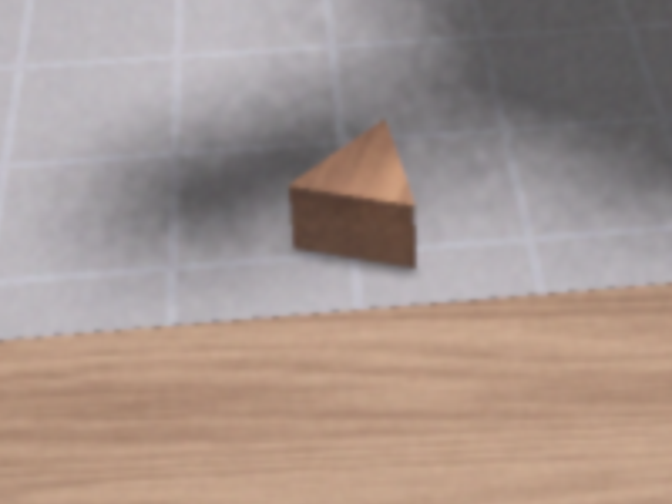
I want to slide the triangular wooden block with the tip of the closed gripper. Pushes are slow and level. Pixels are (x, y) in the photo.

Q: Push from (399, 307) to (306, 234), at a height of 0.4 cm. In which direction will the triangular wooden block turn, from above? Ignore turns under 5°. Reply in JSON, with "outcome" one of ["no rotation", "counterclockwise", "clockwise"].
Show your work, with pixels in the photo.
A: In the photo, it goes mostly left.
The center of mass is at (364, 200). Projected to the push's height, it's at (365, 219).
The push's line passes below the center of mass.
Pushing left, below the center of mass, turns it clockwise.
Answer: {"outcome": "clockwise"}
